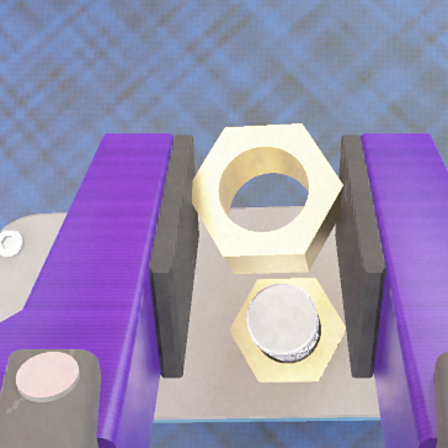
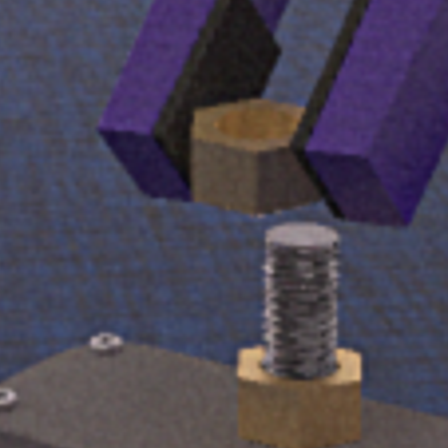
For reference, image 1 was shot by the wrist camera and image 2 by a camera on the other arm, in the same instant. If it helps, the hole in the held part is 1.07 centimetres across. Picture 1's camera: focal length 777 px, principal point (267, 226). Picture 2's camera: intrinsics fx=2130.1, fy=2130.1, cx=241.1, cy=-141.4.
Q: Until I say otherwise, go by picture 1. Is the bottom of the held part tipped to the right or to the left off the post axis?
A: Right
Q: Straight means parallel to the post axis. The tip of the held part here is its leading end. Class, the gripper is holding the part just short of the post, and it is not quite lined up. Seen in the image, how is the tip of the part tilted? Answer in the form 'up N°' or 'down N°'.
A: down 6°
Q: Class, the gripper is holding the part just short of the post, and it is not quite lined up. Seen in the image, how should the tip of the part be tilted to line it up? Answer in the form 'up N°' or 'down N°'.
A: up 6°
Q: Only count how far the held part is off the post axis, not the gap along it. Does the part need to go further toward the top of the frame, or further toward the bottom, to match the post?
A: Further toward the bottom
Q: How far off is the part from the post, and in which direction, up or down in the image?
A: 12.5 mm up
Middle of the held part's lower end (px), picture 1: (271, 212)
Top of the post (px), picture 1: (281, 318)
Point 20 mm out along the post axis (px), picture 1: (272, 300)
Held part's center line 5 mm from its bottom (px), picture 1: (266, 198)
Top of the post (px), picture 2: (302, 234)
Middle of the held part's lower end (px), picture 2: (257, 187)
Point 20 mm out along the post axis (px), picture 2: (304, 85)
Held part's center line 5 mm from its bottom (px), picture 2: (257, 150)
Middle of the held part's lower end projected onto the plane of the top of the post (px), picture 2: (256, 260)
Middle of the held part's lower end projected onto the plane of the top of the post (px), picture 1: (275, 227)
